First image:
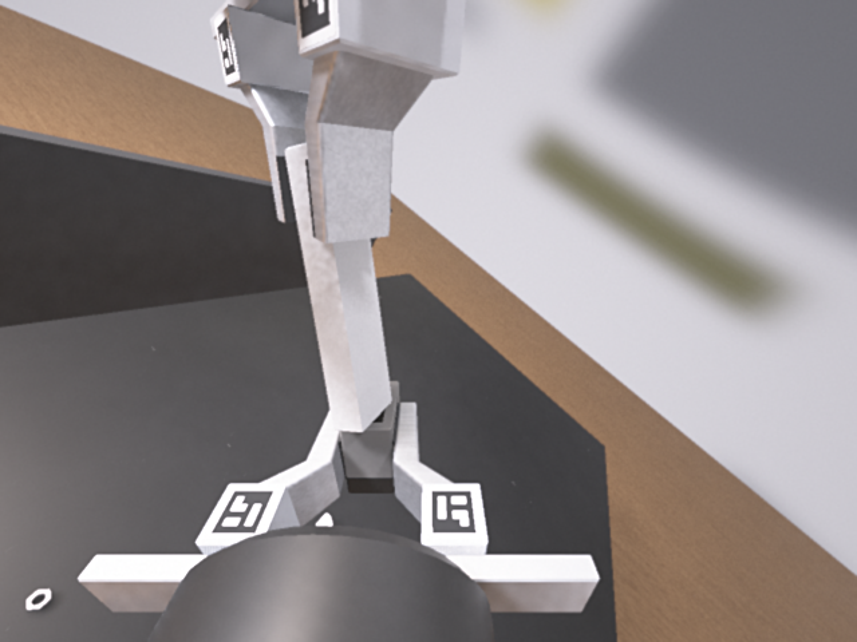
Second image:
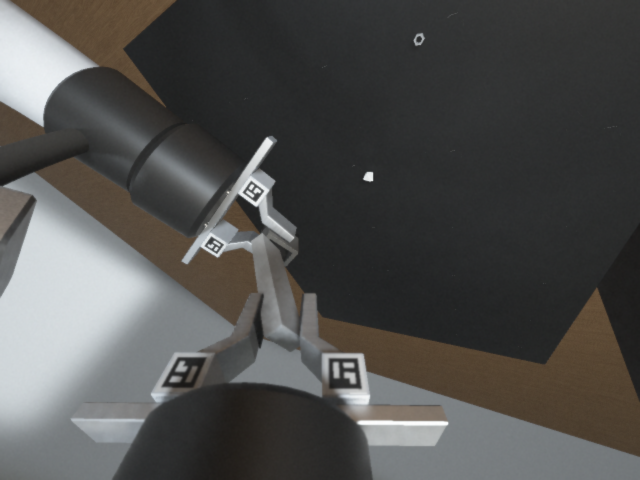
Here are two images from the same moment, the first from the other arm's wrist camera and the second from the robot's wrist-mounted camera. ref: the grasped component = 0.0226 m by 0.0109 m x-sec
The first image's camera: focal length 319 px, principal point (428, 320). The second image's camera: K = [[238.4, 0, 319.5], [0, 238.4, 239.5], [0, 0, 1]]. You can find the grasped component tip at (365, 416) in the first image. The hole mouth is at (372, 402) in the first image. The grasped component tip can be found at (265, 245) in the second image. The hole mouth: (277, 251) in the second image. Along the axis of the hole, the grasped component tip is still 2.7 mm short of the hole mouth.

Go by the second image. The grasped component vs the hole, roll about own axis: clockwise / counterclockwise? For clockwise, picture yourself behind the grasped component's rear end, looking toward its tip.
Clockwise
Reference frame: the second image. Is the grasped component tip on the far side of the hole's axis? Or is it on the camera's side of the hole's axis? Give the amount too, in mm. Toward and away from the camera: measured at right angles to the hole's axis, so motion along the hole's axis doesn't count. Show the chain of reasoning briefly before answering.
The second image: tip at (265, 245), hole at (277, 251)
The first image: tip at (365, 416), hole at (372, 402)
Let g be the gap along the axis, d the offset away from the second image's camera, and s the offset to the right in the second image
s ≈ -10.2 mm
In the second image it looks -3.5 mm out along the axis: 0.55 g + 0.83 d + 0.04 s = -3.5
In the first image it looks -4.6 mm out along the axis: 0.8 g + 0.15 d + 0.58 s = -4.6
Solving: g = 2.7 mm, d = -5.5 mm
=> 5.5 mm to the camera's side
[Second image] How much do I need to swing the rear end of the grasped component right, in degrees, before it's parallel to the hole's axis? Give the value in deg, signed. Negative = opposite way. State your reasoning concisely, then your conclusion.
Tip at (265, 245)
50 mm back along its center line: (275, 288)
If it were straight, that would be at (256, 287)
The difference has a component of 18.3 px right
At about 1.61 px/mm, that's 18.3 / 1.61 = 11.4 mm
Its rear end leans asin(11.4 / 50) = 13° that way, so its tip points left
=> -13
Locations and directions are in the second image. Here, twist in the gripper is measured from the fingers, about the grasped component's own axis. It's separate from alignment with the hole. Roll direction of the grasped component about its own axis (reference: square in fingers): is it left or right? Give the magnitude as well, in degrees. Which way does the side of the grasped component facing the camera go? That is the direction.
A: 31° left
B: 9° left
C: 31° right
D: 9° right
A
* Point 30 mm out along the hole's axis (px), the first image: (366, 334)
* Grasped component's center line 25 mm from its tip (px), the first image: (355, 350)
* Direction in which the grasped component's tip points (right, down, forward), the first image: [0.10, 0.98, 0.20]
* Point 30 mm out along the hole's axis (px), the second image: (274, 273)
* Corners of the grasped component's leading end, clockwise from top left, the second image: (252, 240), (262, 233), (278, 249), (269, 256)
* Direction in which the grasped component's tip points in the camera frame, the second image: [-0.30, -0.53, 0.79]
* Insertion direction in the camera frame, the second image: [-0.08, -0.51, 0.86]
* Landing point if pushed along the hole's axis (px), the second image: (266, 243)
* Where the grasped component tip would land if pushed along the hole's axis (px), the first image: (366, 422)
